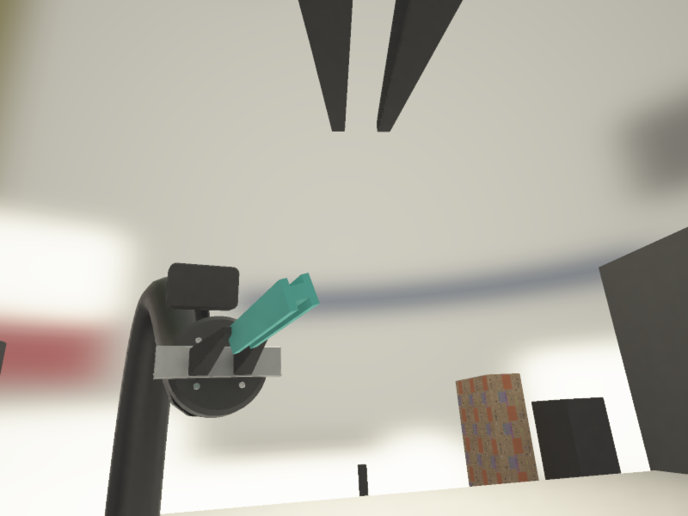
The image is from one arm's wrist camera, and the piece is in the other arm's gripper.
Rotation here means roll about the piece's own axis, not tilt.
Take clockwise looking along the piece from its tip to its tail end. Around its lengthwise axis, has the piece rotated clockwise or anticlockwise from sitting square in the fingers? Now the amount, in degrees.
Anticlockwise, 19°
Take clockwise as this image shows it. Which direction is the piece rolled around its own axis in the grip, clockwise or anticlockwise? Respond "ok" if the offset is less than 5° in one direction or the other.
Anticlockwise
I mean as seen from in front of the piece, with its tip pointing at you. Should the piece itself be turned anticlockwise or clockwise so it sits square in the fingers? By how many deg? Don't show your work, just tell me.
Clockwise, 19°
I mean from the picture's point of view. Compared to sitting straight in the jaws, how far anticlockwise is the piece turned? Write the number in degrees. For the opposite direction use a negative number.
19
